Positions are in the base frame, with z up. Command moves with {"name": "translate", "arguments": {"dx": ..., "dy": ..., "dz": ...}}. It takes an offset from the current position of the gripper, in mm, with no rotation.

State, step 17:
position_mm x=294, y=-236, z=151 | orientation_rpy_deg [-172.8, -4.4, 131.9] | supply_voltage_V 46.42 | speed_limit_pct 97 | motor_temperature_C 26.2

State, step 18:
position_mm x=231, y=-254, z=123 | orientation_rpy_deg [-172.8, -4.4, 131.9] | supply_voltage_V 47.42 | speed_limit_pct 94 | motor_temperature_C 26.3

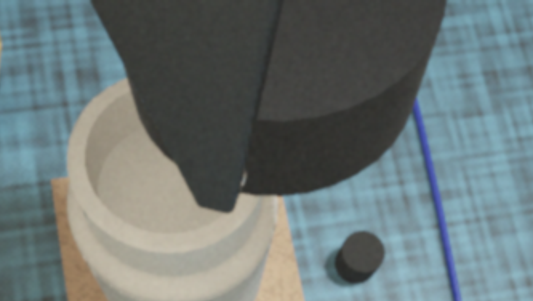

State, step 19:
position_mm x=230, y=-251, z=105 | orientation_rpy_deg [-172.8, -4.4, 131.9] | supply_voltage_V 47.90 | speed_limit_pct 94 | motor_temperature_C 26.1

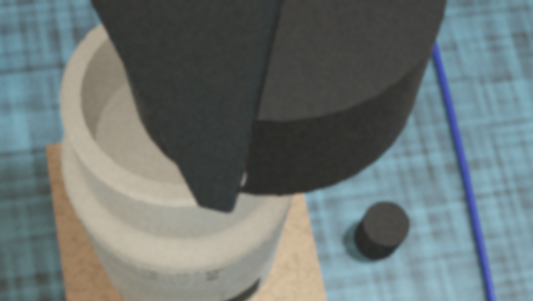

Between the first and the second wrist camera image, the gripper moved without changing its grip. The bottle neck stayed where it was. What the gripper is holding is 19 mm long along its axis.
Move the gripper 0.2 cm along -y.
{"name": "translate", "arguments": {"dx": 0, "dy": -2, "dz": 0}}
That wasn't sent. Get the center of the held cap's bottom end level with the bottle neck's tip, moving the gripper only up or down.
{"name": "translate", "arguments": {"dx": 0, "dy": 0, "dz": -13}}
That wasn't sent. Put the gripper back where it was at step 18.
{"name": "translate", "arguments": {"dx": 1, "dy": -3, "dz": 18}}
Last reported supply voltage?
47.90 V
